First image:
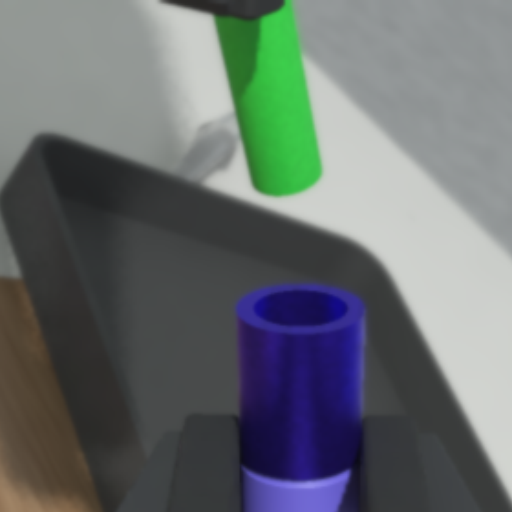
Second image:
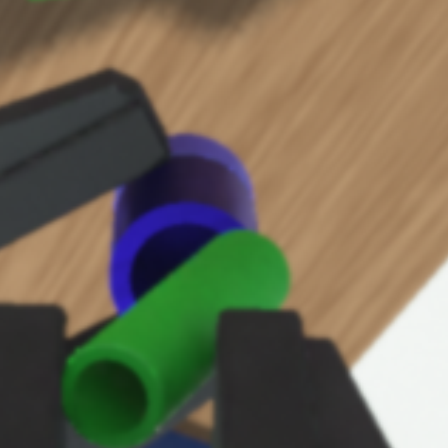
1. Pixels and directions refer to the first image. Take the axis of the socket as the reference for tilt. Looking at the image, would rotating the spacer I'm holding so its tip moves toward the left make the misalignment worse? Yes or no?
No
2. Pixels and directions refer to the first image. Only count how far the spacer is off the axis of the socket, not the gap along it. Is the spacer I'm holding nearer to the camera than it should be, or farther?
It's farther than it should be.
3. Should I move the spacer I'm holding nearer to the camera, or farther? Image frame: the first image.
I should move it nearer.
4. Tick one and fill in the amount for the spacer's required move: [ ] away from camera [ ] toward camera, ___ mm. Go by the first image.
Toward camera, 5.5 mm
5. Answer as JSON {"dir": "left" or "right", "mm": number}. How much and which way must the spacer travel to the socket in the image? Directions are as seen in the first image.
{"dir": "right", "mm": 1.3}
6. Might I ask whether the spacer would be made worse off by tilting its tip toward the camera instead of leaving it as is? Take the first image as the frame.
No
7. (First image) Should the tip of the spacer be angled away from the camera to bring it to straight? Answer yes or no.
no
